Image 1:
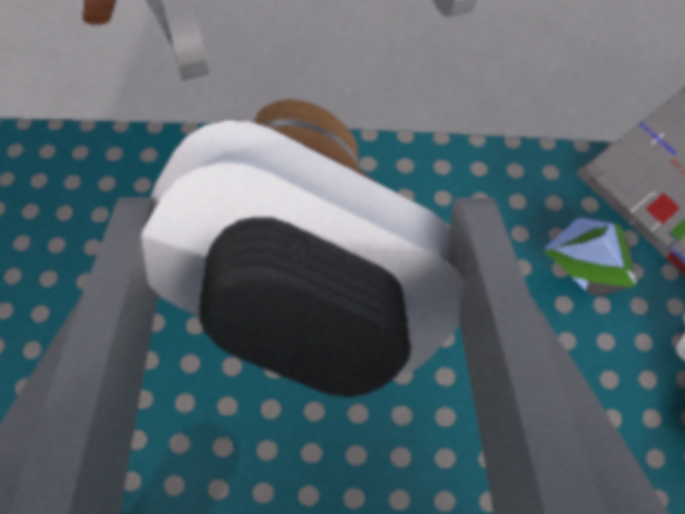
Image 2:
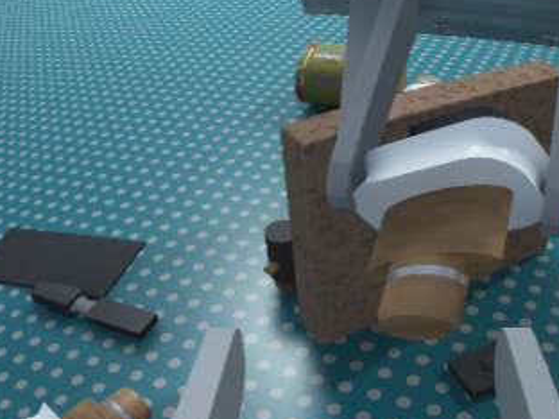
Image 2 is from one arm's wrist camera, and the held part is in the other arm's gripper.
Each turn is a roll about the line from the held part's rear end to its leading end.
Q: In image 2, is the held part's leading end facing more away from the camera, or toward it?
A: Toward
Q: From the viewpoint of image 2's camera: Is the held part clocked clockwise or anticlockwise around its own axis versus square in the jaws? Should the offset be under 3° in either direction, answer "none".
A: Anticlockwise
